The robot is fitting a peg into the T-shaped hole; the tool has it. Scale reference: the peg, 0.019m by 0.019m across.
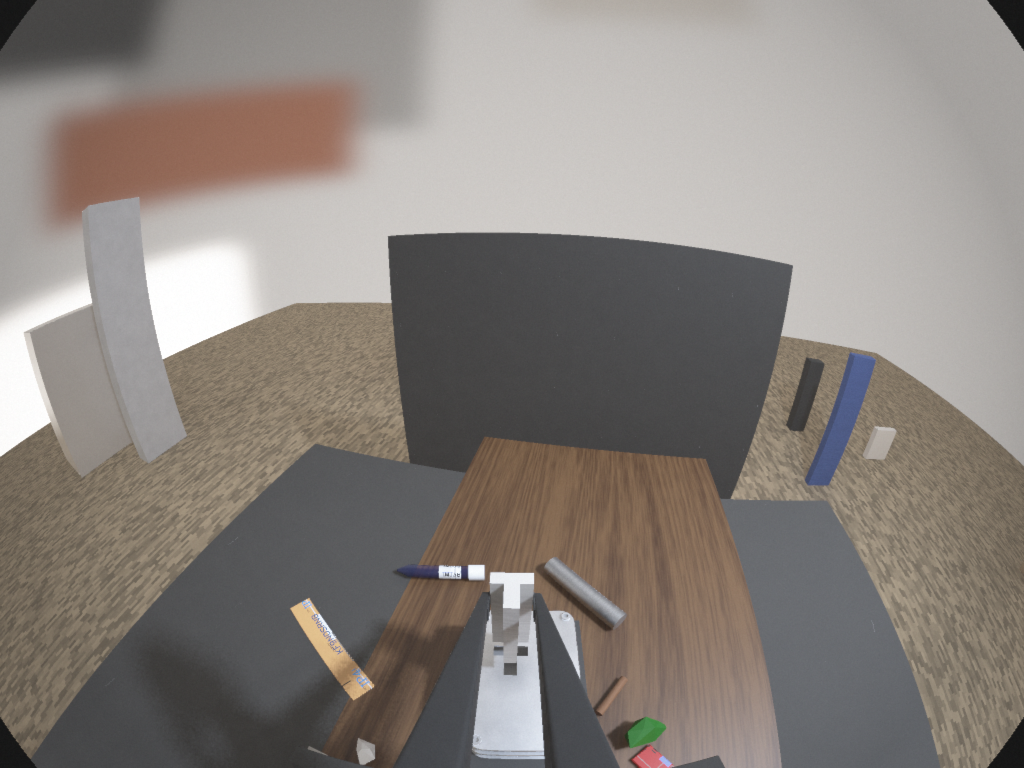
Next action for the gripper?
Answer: It's lined up and straight, so guide it straight in.

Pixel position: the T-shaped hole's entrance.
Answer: [510, 660]

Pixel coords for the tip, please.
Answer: [510, 647]

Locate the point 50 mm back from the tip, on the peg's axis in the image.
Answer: [511, 599]

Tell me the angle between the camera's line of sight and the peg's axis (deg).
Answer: 26°

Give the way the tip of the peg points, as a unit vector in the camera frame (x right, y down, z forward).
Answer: [-0.01, 0.91, 0.41]

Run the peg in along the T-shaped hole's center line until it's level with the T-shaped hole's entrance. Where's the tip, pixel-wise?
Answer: [510, 660]

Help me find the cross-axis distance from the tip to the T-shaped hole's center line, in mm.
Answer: 0 mm
